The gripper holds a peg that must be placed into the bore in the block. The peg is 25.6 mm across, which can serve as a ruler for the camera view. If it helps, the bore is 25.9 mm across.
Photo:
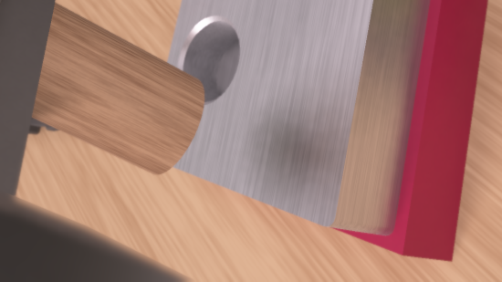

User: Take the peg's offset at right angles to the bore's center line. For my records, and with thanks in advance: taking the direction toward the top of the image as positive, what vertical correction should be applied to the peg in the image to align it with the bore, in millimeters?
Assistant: +19.6 mm

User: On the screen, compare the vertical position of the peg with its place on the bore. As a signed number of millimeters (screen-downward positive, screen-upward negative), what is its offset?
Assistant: +19.6 mm

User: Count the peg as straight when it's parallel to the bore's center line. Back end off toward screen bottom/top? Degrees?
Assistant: Toward screen top, 10.6°

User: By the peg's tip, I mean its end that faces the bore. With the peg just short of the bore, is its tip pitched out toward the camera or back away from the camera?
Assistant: Out toward the camera

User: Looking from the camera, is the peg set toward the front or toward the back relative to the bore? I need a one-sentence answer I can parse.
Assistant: It is set toward the front.

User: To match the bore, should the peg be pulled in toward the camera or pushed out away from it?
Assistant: Pushed out
